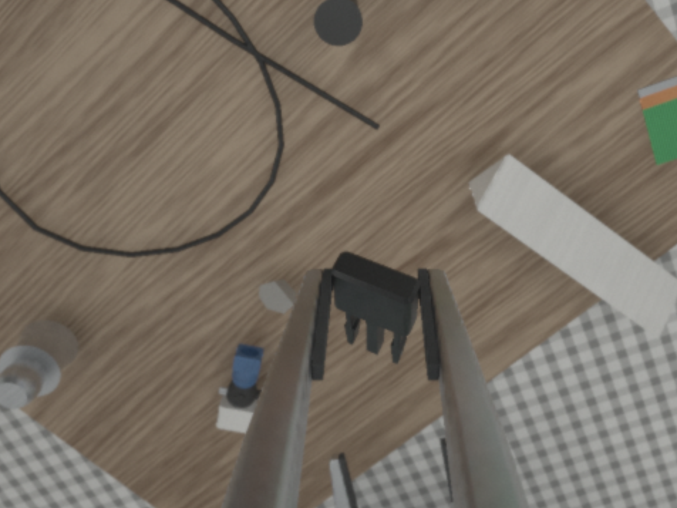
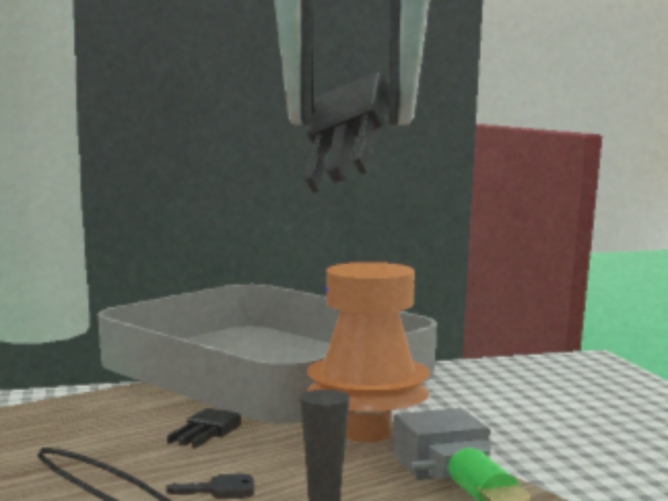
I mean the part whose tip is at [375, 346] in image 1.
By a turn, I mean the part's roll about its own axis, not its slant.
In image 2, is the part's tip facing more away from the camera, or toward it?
Toward
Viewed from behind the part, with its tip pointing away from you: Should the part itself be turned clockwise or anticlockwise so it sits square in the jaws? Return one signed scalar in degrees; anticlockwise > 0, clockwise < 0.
24
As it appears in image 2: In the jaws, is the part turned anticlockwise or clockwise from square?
Anticlockwise
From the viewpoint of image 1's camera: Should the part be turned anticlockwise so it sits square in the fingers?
Yes
